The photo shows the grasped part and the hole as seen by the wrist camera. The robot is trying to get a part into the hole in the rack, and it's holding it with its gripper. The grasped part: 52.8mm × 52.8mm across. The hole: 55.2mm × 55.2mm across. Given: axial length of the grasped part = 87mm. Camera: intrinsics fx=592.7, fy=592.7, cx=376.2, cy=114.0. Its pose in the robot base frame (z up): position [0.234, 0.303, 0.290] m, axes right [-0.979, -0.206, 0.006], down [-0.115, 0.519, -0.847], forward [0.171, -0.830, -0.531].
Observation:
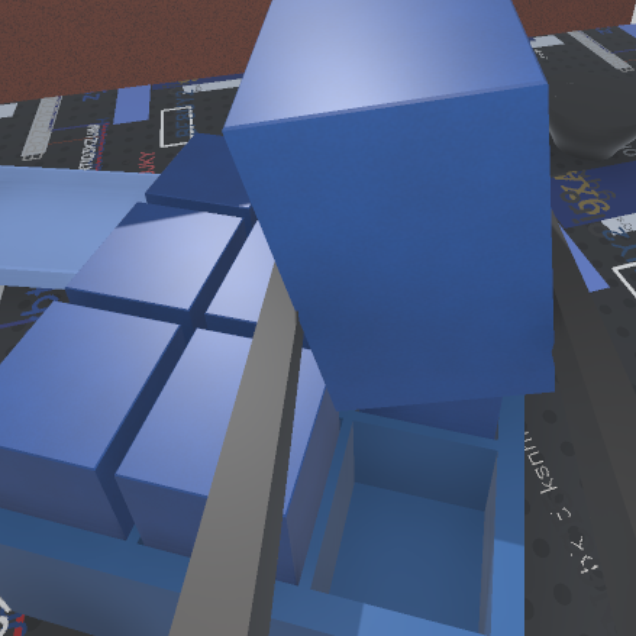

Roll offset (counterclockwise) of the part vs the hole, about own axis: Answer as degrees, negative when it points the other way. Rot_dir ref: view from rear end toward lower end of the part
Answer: +11
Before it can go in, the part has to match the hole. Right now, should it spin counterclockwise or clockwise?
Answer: clockwise
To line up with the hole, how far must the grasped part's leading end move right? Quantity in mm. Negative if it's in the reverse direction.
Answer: -2
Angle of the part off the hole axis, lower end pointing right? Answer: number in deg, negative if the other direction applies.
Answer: +10
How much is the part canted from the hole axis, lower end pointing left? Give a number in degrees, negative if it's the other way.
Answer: -10
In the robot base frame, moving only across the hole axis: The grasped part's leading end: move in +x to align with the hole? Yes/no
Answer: yes
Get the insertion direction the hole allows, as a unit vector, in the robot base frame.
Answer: [0.00, 0.00, -1.00]
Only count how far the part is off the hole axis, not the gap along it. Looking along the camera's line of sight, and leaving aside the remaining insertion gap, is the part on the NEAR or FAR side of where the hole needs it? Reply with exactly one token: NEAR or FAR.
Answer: FAR
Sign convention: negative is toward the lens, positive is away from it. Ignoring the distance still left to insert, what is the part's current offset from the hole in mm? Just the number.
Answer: 12
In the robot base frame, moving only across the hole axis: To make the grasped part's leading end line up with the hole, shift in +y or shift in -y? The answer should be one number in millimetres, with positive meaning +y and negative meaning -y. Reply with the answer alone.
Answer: +12
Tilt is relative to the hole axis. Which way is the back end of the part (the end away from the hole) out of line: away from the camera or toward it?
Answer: Toward it
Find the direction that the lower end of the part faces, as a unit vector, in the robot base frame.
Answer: [-0.17, -0.08, -0.98]
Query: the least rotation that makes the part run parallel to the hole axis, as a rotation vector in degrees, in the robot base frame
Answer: [4, -10, 0]
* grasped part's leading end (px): (435, 310)
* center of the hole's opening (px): (412, 513)
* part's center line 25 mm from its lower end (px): (423, 249)
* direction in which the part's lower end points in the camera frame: [0.18, 0.81, 0.55]
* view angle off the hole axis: 24 deg
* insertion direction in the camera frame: [-0.01, 0.85, 0.53]
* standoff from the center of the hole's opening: 89 mm
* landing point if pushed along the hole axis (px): (421, 477)
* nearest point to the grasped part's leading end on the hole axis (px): (425, 346)
